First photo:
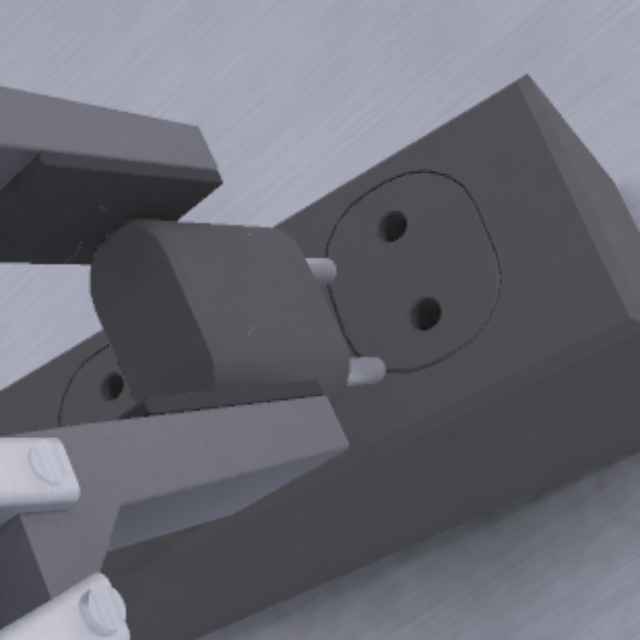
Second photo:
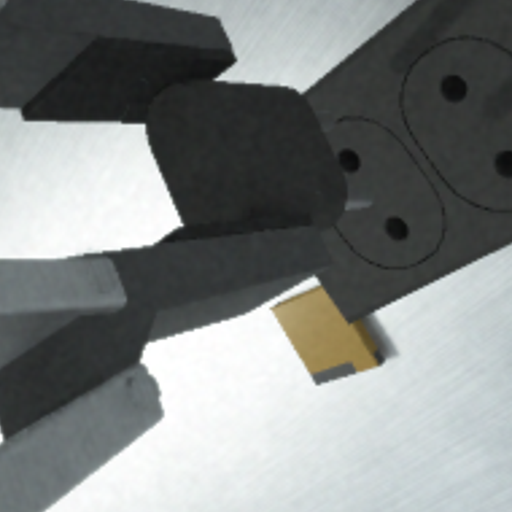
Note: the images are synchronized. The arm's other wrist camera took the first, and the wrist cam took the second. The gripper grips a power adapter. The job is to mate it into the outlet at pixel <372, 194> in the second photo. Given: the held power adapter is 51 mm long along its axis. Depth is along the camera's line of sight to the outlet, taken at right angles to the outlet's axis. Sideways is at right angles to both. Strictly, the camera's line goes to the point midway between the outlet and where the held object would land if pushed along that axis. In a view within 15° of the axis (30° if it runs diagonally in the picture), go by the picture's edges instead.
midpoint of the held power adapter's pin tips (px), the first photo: (351, 319)
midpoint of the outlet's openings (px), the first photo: (407, 269)
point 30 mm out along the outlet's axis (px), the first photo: (323, 202)
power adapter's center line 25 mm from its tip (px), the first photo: (263, 322)
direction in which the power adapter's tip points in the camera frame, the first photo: [0.66, -0.04, 0.75]
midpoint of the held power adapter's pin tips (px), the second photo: (347, 158)
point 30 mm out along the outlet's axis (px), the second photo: (299, 248)
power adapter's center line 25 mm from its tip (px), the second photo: (280, 160)
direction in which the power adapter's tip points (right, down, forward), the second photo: [0.66, -0.04, 0.75]
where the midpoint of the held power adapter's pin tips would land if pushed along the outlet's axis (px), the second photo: (372, 141)
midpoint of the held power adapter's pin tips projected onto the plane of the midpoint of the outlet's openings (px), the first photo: (381, 340)
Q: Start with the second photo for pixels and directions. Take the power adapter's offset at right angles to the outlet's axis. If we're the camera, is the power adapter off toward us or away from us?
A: toward us
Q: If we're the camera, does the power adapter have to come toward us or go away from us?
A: away from us
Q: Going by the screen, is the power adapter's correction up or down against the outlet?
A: The correction is down on the screen.
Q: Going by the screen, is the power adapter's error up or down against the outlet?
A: The error is up on the screen.
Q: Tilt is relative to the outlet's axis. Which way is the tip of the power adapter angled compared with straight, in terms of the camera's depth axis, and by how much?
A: Away from the camera, 12.1°
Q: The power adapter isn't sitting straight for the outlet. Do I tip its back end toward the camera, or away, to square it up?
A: Away
